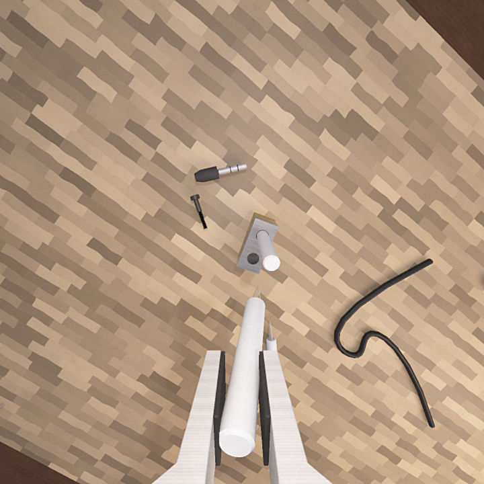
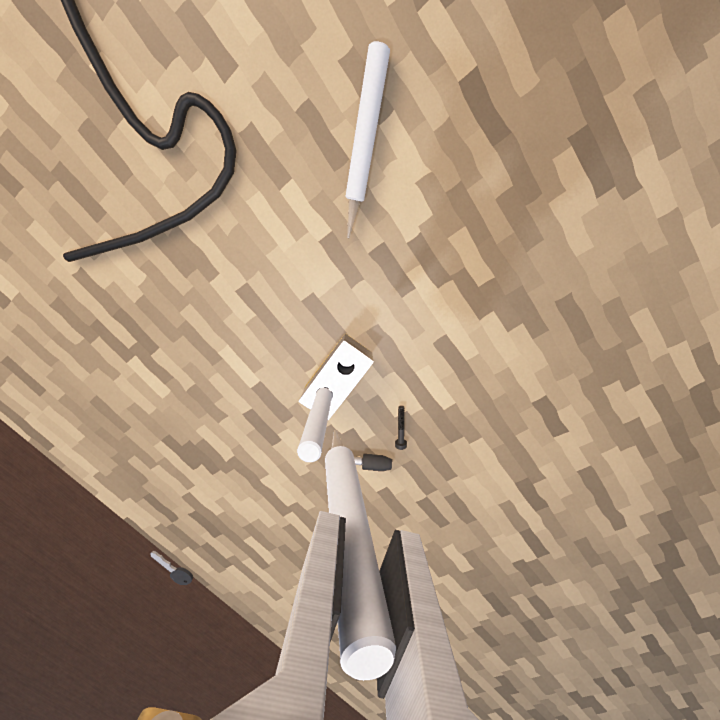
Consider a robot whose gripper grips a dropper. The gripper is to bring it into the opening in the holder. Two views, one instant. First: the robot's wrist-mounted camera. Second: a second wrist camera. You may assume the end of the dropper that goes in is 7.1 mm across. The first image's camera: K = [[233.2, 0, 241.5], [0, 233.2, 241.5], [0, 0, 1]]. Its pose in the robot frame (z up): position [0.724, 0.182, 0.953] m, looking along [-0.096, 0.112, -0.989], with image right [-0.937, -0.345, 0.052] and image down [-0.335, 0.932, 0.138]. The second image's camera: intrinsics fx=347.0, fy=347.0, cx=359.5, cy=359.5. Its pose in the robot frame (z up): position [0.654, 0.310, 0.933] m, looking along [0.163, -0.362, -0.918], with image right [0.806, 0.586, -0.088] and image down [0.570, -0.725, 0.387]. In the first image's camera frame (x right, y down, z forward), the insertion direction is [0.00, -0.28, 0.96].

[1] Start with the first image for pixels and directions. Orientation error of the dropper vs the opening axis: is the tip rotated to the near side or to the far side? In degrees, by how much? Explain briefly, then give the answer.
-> Tip at [258, 286]
50 mm back along its center line: [250, 338]
If it were straight, that would be at [265, 336]
The difference has a component of 1.2 px to the far side
At about 1.83 px/mm, that's 1.2 / 1.83 = 0.7 mm
Its tail end leans asin(0.7 / 50) = 1° that way, so its tip points to the near side
=> 1 degree to the near side
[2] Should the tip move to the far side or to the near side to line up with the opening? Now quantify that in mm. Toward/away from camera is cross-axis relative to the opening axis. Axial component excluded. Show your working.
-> The first image: tip at [258, 286], opening at [253, 258]
The second image: tip at [335, 431], opening at [345, 366]
Let g be the gap along the axis, d the offset away from the first image's camera, and s the offset to the right in the first image
s ≈ 0.8 mm
In the first image it looks 19.0 mm out along the axis: 0.35 g + 0.94 d = 19.0
In the second image it looks 29.5 mm out along the axis: 0.3 g - 0.96 d = 29.5
Solving: g = 74.4 mm, d = -7.5 mm
=> 7.5 mm to the far side
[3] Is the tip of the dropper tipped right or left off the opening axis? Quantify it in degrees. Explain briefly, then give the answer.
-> Tip at [258, 286]
50 mm back along its center line: [250, 338]
If it were straight, that would be at [265, 336]
The difference has a component of 14.8 px left
At about 2.15 px/mm, that's 14.8 / 2.15 = 6.9 mm
Its tail end leans asin(6.9 / 50) = 8° that way, so its tip points right
=> 8 degrees right
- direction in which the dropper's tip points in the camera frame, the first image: [0.13, -0.30, 0.94]
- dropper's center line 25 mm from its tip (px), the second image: [340, 462]
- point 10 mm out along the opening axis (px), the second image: [345, 371]
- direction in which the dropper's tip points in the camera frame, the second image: [-0.14, -0.28, 0.95]
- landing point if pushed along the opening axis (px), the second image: [343, 377]
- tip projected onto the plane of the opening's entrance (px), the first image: [252, 251]
